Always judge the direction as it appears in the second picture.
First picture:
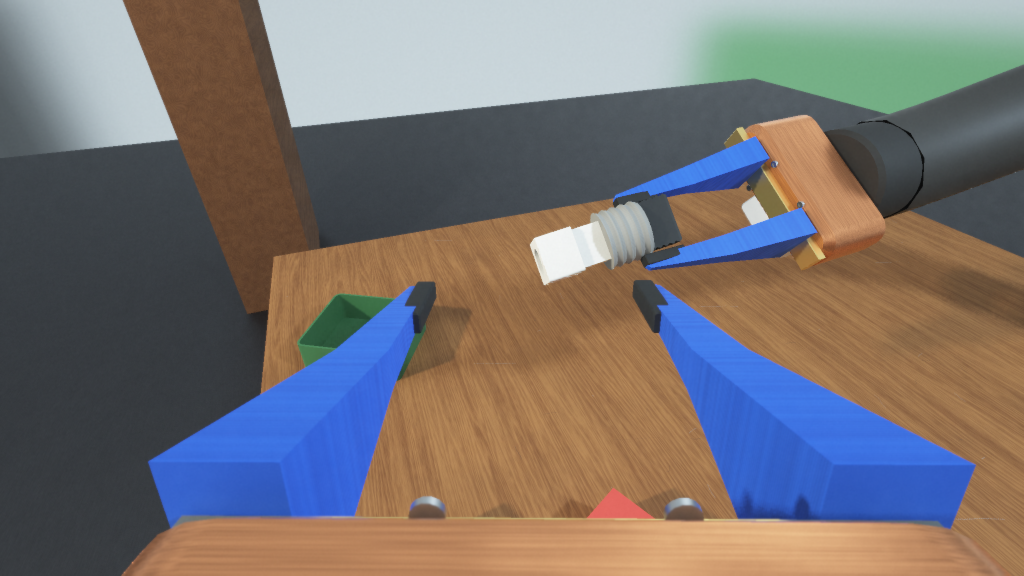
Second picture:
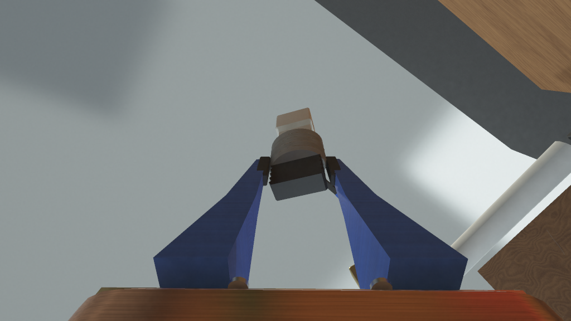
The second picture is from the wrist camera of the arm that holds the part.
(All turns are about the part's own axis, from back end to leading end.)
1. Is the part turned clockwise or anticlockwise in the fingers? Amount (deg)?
Anticlockwise, 15 degrees
